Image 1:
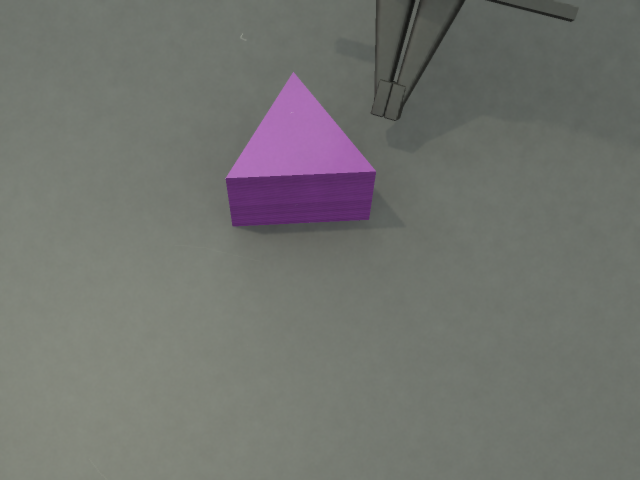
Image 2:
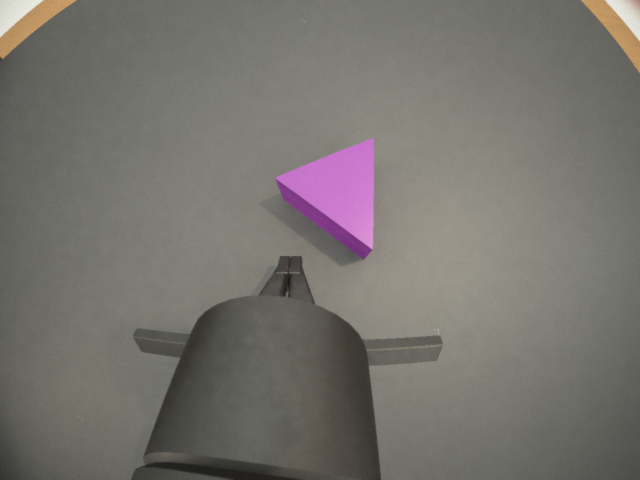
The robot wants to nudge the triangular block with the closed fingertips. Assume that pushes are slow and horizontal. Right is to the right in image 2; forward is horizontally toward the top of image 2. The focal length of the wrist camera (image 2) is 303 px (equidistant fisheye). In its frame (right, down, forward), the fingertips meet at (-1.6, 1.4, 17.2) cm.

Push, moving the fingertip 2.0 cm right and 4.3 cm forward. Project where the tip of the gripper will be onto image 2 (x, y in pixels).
(326, 194)

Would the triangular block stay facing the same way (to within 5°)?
No

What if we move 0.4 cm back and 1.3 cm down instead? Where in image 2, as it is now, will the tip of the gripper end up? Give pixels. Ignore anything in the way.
(293, 273)

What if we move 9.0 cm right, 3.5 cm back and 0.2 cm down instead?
(444, 322)

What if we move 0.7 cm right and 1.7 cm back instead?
(303, 294)
